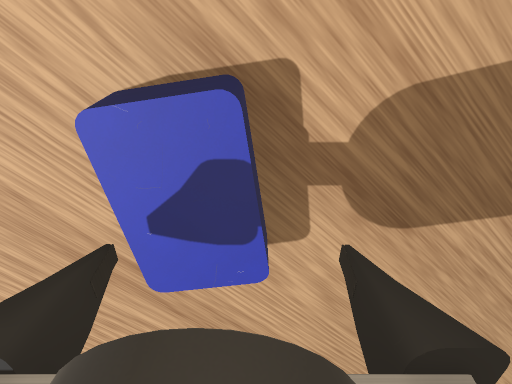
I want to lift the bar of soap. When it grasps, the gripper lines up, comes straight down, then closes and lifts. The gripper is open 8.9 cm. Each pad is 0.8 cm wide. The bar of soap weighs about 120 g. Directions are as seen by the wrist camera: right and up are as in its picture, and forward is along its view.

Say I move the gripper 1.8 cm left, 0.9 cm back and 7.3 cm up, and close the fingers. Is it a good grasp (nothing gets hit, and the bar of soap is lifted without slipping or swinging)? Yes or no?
No

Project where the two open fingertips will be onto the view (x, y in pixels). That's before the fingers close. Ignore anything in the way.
(54, 58) and (296, 59)

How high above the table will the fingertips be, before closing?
1.2 cm

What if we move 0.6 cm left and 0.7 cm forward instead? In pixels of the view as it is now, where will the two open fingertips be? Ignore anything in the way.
(110, 248) and (322, 249)

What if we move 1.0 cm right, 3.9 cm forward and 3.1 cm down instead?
(170, 297) and (339, 297)

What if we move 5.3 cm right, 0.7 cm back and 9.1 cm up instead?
(248, 12) and (486, 14)

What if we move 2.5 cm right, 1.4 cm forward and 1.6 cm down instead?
(186, 282) and (386, 282)

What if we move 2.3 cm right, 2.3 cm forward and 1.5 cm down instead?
(187, 274) and (375, 274)

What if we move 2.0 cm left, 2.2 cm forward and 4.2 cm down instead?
(94, 332) and (283, 333)
